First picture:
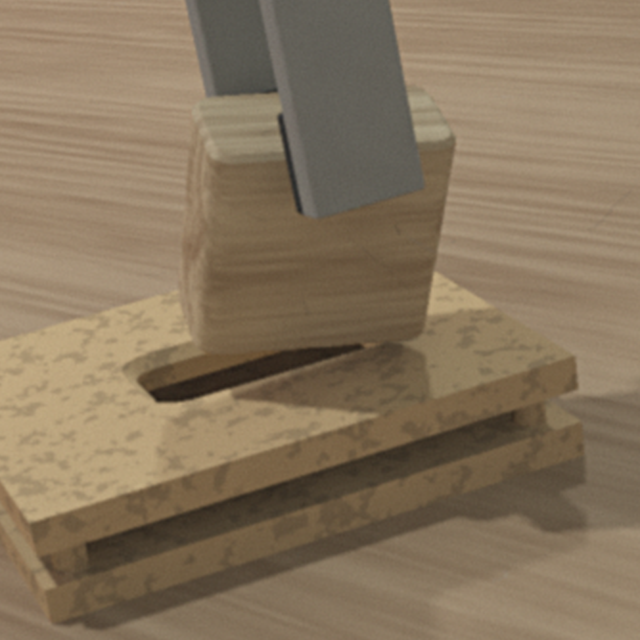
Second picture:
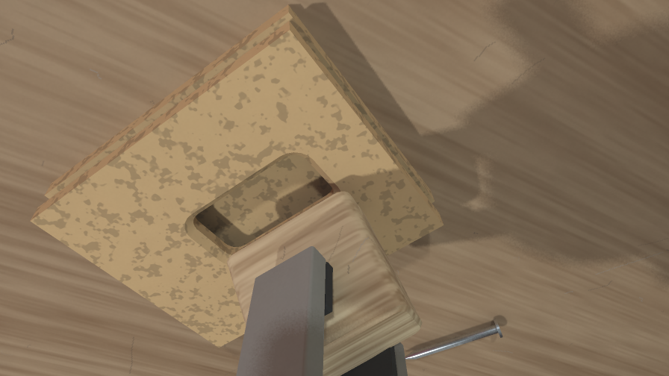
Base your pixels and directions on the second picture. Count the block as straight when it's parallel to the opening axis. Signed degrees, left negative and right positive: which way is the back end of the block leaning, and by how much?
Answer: +16.7°
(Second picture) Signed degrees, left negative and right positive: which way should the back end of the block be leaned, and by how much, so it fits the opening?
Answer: -16.7°
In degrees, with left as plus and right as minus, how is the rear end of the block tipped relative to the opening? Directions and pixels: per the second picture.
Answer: -16.7°
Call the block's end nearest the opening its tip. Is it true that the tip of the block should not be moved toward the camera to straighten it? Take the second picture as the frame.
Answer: Yes
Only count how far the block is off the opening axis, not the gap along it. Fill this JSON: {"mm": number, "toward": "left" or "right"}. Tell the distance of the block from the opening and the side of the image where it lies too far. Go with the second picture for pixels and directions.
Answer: {"mm": 9, "toward": "right"}
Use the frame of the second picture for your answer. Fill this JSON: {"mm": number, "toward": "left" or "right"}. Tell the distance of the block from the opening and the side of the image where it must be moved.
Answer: {"mm": 9, "toward": "left"}
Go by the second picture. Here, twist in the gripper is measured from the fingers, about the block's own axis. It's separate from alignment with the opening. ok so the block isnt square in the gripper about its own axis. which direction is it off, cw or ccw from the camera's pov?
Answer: cw
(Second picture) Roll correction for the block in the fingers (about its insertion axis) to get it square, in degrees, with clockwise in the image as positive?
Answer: -6.2°
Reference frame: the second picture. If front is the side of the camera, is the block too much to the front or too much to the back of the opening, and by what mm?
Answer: Too much to the back, 3 mm.
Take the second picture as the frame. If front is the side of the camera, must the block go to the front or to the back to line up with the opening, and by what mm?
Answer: To the front, 3 mm.
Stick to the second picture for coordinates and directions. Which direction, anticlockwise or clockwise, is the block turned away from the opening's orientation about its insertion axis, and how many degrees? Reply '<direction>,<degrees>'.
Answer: clockwise,8.6
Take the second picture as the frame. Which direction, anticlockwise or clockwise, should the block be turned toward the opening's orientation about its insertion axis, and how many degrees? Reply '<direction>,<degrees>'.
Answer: anticlockwise,8.6
